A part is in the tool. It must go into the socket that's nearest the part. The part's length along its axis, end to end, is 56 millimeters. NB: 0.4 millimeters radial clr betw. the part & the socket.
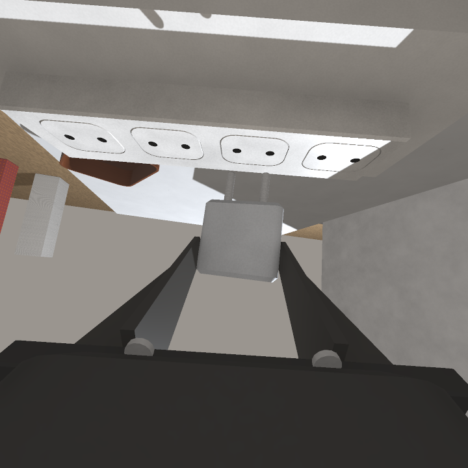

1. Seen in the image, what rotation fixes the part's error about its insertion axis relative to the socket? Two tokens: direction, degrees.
clockwise 12

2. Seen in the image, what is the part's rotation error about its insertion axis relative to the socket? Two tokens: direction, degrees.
anticlockwise 12

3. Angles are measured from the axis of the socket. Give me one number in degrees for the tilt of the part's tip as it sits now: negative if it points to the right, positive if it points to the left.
-2°

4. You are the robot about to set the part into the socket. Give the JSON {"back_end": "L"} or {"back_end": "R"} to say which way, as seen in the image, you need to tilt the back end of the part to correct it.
{"back_end": "R"}

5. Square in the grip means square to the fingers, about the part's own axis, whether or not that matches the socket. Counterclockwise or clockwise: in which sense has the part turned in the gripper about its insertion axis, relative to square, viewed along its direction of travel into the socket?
Counterclockwise

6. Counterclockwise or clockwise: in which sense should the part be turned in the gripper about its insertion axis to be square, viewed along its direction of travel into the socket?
Clockwise

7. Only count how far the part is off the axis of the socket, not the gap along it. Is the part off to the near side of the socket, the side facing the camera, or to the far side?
near

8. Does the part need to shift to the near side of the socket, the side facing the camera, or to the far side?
far

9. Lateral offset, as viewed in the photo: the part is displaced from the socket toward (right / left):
Left
